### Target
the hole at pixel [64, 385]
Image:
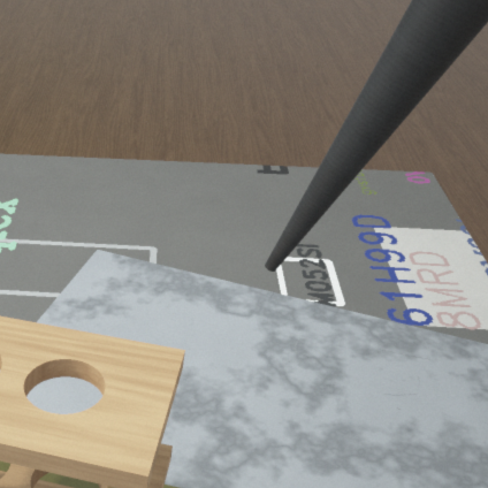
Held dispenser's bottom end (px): (270,267)
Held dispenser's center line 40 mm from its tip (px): (426,42)
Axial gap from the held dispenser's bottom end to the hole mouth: 23 mm
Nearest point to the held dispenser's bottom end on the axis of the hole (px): (62,282)

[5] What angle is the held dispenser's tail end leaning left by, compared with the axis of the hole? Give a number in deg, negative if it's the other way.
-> -19

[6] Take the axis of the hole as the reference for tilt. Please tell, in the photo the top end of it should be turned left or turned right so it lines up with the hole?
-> left

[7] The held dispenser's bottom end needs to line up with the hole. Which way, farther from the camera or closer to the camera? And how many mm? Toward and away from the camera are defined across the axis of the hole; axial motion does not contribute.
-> Closer, 10 mm

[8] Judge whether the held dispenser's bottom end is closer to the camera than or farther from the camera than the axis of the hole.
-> Farther

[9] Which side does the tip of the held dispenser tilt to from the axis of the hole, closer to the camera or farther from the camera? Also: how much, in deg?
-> Farther, 4°

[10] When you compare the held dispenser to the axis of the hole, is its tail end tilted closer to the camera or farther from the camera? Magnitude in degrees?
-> Closer, 4°

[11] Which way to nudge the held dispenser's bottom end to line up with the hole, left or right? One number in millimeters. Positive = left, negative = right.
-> 34

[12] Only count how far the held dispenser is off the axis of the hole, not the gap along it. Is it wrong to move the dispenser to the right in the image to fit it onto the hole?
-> Yes
